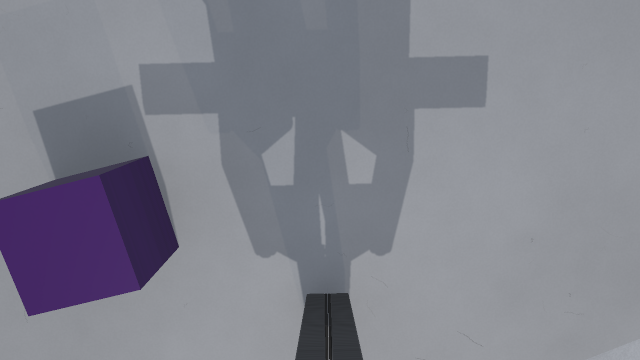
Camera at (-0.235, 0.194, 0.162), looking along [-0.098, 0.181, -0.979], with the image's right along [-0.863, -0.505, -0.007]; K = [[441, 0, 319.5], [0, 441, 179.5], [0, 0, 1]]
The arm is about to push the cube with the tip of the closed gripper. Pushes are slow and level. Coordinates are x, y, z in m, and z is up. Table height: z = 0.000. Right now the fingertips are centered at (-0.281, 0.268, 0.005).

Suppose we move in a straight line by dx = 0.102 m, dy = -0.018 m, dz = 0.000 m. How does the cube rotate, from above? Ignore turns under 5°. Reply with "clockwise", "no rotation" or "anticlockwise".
anticlockwise

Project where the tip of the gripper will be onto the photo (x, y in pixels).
(109, 147)

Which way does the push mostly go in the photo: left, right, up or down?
left

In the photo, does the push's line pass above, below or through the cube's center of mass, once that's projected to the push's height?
Above it
